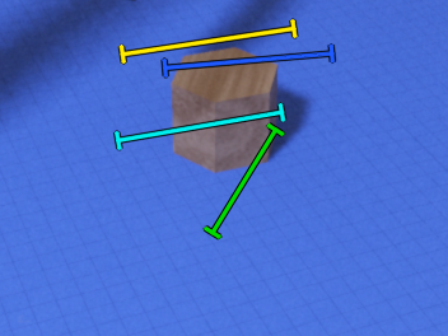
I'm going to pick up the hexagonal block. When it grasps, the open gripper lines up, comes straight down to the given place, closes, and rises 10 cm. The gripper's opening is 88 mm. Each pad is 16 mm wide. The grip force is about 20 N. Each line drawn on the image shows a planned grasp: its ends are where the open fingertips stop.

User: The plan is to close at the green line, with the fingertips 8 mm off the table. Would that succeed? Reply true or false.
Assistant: false
